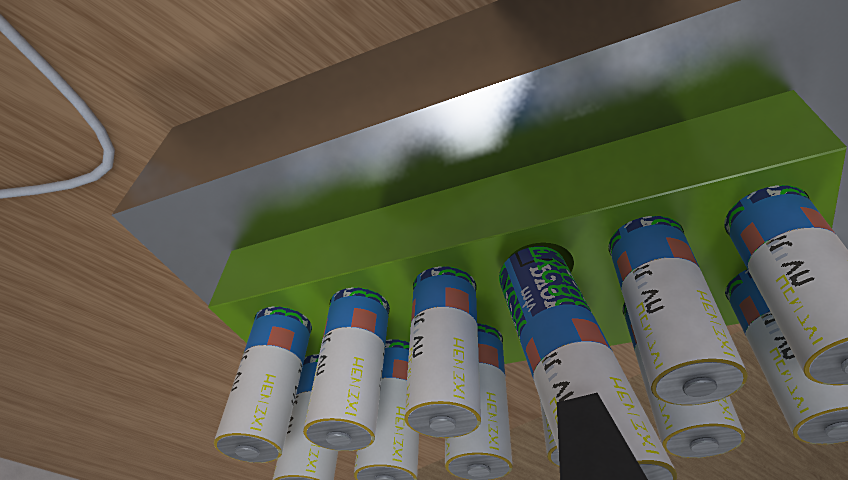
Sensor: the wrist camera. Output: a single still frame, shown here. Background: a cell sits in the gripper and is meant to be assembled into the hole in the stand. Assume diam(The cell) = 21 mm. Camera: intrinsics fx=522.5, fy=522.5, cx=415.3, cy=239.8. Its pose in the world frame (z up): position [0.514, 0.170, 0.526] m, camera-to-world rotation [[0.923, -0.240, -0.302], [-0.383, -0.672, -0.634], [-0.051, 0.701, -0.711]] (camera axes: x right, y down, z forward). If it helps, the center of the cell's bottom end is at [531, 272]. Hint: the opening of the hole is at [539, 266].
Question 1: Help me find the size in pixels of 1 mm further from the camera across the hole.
2.1
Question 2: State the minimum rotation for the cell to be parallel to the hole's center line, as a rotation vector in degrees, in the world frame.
[4, -11, 0]
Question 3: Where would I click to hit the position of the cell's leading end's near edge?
[527, 247]
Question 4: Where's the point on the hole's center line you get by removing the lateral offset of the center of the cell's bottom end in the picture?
[540, 275]
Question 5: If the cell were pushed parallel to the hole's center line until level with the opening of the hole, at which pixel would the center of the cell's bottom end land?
[530, 263]
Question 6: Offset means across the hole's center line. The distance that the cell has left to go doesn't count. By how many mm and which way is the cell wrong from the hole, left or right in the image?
3 mm left
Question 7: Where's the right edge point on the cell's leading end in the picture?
[564, 263]
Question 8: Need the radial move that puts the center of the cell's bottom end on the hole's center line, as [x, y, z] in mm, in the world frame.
[2.3, -2.3, 0.0]
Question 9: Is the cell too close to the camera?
Yes.
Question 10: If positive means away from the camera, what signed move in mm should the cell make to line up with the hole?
+2 mm
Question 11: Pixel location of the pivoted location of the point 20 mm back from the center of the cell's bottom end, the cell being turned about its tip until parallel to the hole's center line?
[539, 324]
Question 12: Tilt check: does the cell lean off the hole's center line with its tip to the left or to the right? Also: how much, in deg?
10° left
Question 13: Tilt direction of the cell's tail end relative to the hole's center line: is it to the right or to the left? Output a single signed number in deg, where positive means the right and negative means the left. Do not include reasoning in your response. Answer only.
10
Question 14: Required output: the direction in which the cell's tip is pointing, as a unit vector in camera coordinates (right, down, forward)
[-0.10, -0.59, 0.80]
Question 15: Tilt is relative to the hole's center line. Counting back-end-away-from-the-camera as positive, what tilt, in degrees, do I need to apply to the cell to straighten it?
6 degrees
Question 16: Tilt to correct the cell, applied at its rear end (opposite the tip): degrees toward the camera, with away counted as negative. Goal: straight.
-6°
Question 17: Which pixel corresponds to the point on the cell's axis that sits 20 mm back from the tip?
[551, 317]
